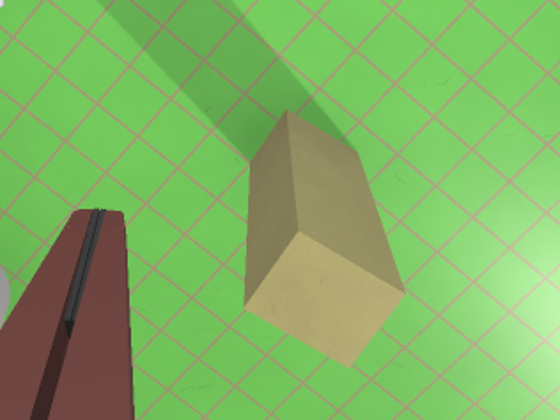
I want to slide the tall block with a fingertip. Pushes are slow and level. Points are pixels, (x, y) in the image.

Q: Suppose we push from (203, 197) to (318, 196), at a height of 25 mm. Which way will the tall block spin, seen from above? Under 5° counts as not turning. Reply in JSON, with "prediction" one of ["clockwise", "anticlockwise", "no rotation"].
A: {"prediction": "anticlockwise"}
